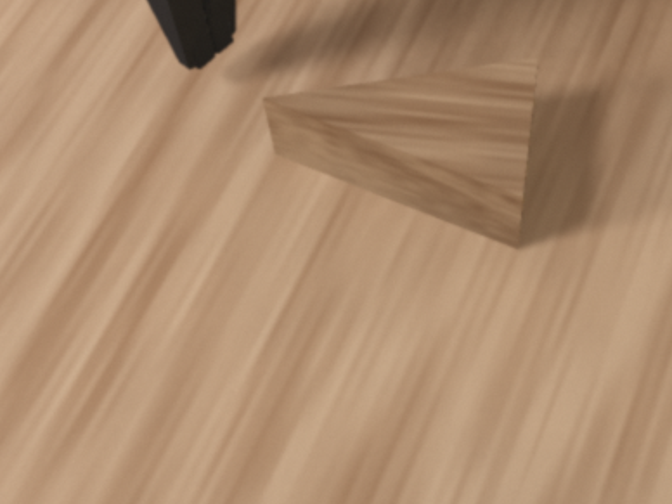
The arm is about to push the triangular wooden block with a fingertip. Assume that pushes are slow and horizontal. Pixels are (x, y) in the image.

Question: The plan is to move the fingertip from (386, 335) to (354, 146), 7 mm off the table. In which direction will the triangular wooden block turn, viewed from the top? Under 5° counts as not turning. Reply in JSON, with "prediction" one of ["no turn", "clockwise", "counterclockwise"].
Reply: {"prediction": "clockwise"}

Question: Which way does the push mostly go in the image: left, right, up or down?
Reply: up
